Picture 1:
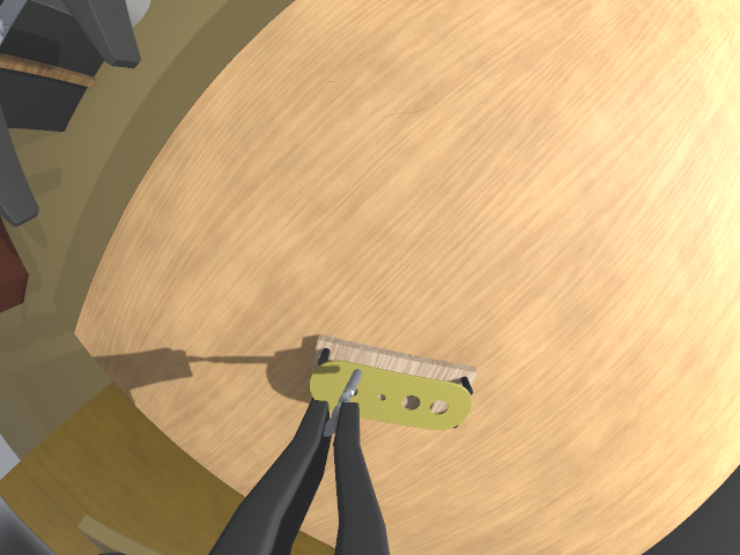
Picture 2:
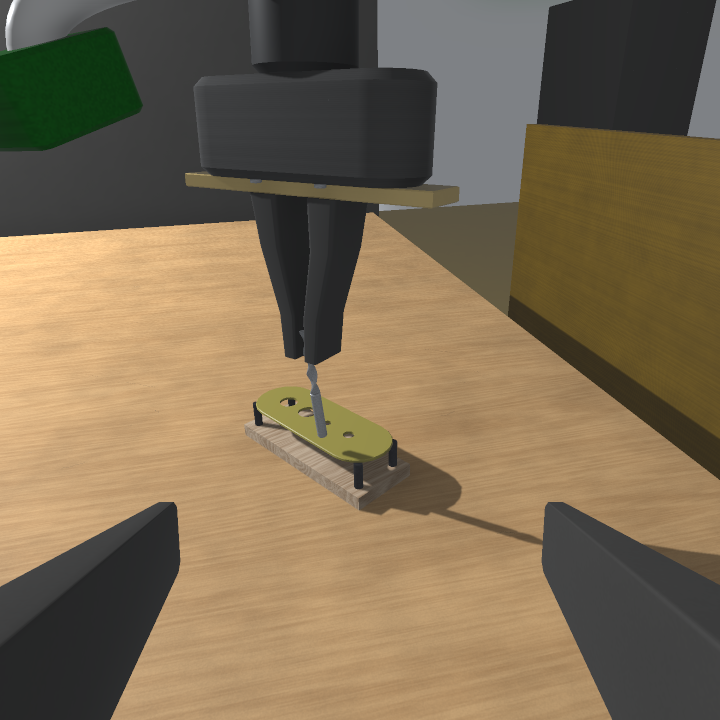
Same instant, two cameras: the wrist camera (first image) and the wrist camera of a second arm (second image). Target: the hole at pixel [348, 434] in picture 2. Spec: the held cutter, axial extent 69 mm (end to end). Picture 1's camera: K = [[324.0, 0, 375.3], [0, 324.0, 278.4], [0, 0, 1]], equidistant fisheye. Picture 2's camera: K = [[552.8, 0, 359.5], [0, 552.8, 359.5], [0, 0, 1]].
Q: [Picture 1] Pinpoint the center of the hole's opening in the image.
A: (352, 391)

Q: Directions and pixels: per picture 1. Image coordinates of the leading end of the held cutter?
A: (357, 373)

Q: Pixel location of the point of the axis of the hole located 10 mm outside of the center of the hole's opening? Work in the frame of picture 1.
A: (350, 400)

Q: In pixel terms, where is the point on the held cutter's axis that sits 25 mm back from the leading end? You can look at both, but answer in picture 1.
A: (350, 389)

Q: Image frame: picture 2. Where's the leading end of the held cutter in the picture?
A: (322, 435)

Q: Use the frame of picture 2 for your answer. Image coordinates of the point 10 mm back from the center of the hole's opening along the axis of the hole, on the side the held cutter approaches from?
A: (348, 419)

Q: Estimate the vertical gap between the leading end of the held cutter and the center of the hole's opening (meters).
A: 0.009

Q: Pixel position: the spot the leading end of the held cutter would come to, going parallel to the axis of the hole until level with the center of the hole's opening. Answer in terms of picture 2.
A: (323, 448)

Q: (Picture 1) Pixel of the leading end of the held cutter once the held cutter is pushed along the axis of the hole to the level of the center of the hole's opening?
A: (359, 365)

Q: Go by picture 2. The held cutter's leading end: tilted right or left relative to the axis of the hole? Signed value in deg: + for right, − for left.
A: +4

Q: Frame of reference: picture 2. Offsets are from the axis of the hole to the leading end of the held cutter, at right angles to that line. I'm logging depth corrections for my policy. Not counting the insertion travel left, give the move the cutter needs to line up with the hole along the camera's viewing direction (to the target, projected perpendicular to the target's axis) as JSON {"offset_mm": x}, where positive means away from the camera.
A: {"offset_mm": 12}

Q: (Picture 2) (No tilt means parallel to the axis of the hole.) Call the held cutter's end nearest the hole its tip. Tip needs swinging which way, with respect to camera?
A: Toward the camera.

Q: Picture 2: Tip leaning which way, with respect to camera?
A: Away from the camera.

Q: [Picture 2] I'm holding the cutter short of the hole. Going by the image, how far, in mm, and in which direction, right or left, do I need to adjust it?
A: 15 mm, right

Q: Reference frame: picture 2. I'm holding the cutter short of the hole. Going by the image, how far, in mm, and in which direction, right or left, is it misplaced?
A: 15 mm, left
